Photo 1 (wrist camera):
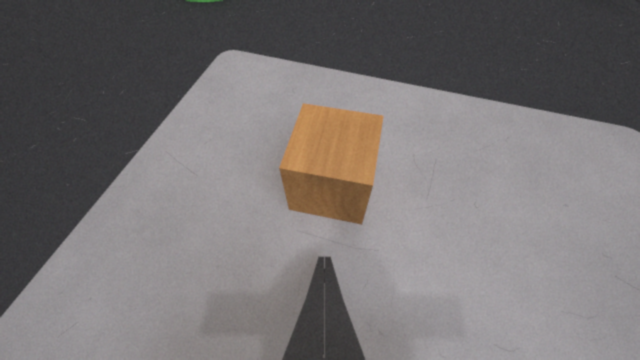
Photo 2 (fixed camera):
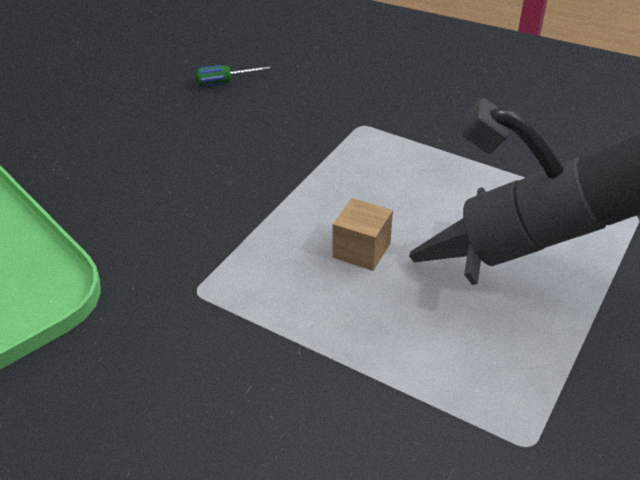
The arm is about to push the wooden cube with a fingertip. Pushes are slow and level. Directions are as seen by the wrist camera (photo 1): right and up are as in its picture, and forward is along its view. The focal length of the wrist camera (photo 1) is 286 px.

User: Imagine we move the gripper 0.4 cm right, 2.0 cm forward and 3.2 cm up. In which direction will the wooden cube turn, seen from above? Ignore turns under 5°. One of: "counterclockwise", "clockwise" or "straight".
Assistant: straight

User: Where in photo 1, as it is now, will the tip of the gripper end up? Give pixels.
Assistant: (331, 196)

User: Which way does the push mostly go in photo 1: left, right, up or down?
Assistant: up
